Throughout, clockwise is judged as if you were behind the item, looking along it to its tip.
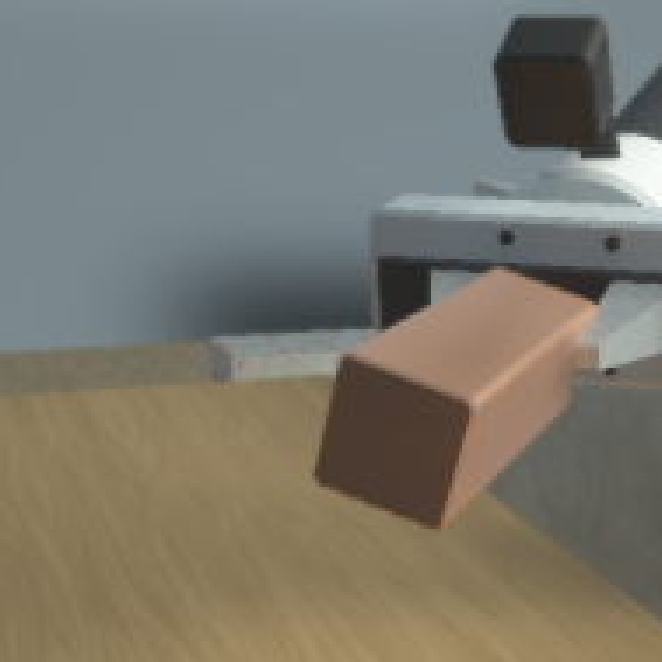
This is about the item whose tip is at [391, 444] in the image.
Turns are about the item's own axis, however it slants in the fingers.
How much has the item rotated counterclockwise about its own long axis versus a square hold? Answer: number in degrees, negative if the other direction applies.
16

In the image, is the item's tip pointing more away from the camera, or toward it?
toward
